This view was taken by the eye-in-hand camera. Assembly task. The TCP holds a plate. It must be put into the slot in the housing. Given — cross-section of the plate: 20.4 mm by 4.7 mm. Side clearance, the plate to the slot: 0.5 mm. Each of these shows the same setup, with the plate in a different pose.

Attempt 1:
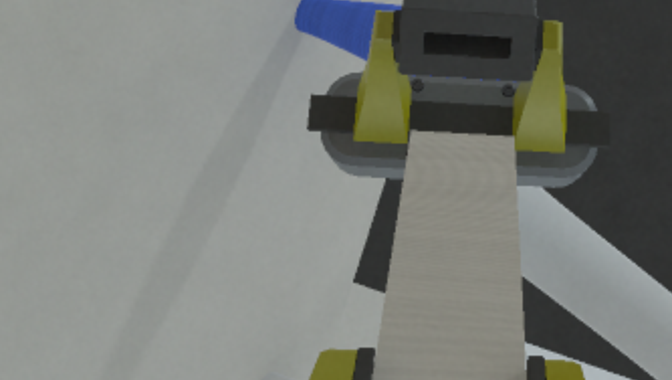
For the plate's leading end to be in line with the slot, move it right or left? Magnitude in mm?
0.0 mm

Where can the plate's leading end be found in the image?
(462, 143)

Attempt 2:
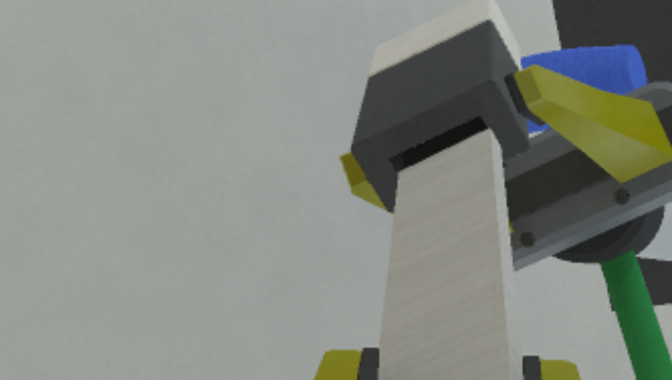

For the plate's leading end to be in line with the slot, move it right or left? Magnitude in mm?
Left, 2.0 mm

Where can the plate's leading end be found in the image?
(449, 159)
